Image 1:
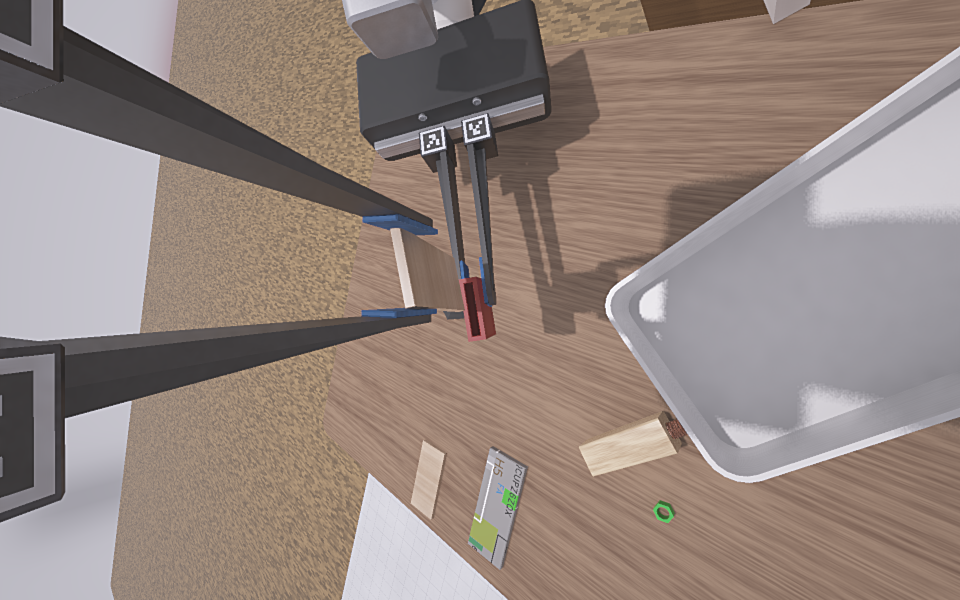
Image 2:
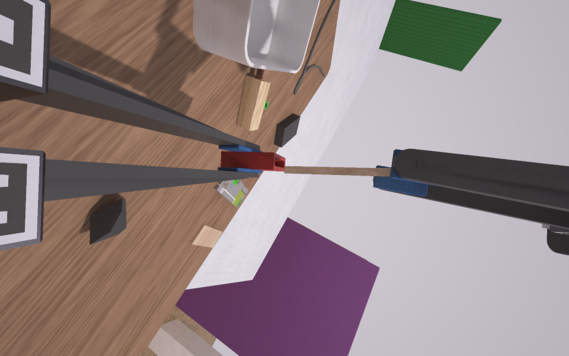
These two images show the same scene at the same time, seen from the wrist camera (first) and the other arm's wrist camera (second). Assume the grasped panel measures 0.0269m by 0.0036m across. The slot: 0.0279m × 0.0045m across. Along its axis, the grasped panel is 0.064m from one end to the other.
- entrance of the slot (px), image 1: [472, 309]
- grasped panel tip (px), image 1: [456, 284]
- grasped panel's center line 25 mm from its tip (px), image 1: [440, 279]
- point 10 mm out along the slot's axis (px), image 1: [467, 309]
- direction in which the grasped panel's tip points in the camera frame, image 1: [0.21, 0.05, 0.98]
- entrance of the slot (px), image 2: [280, 163]
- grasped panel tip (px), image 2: [289, 169]
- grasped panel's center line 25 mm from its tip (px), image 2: [336, 170]
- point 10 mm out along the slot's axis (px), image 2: [296, 163]
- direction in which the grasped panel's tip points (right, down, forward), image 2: [-0.97, -0.03, 0.23]
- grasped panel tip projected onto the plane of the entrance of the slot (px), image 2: [274, 168]
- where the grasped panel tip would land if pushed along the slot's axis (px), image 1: [460, 285]
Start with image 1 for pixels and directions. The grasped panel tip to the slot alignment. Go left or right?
right
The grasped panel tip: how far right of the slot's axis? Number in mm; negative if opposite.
-6.1
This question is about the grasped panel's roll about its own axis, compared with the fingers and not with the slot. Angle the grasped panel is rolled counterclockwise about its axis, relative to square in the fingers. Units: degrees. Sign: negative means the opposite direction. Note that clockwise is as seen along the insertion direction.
14
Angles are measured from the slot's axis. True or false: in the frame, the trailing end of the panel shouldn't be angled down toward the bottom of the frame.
False
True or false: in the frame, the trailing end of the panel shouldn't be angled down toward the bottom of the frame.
False
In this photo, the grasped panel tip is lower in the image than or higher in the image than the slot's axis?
higher
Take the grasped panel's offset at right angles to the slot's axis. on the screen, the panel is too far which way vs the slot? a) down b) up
b
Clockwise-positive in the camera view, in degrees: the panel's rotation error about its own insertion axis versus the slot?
-3°
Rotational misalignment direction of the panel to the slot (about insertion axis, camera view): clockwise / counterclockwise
counterclockwise
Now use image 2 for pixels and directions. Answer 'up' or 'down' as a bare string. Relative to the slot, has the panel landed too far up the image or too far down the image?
down
